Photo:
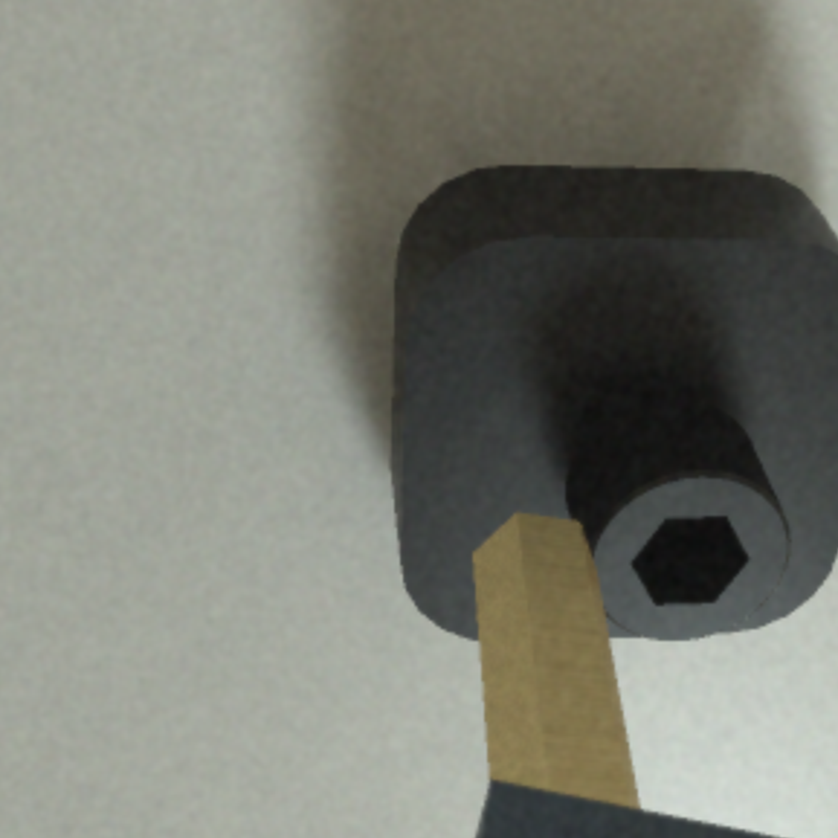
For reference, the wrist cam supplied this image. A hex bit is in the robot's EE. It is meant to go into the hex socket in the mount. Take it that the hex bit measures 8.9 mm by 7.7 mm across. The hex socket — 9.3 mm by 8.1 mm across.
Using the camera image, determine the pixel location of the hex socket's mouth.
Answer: [690, 561]
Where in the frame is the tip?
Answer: [534, 558]
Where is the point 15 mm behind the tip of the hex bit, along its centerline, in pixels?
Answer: [552, 694]
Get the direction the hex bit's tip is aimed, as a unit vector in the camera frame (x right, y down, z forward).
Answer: [-0.14, -0.49, 0.86]
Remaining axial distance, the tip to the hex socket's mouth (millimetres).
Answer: 4 mm
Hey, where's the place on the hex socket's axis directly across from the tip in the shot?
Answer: [702, 593]
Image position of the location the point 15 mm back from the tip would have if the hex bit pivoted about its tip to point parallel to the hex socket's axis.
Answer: [566, 697]
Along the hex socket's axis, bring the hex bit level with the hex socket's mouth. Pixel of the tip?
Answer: [527, 525]
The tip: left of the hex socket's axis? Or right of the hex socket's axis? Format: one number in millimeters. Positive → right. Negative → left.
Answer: -11
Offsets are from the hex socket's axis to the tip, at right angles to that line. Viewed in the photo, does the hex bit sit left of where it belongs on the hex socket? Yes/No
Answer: Yes
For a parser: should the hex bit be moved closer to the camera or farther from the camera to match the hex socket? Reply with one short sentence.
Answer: It should be moved farther from the camera.
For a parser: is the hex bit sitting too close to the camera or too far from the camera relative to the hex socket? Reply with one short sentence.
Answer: It is too close to the camera.
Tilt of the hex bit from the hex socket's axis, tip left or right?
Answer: Right
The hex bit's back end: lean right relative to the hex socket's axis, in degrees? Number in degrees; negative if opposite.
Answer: -2.8
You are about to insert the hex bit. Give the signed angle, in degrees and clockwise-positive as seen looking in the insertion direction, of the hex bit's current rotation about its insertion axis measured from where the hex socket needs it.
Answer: +9.5°
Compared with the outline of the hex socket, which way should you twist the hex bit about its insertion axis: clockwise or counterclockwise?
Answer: Twist it counterclockwise.
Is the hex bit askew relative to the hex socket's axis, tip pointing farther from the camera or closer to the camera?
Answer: Farther
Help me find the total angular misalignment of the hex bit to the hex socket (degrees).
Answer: 3.5
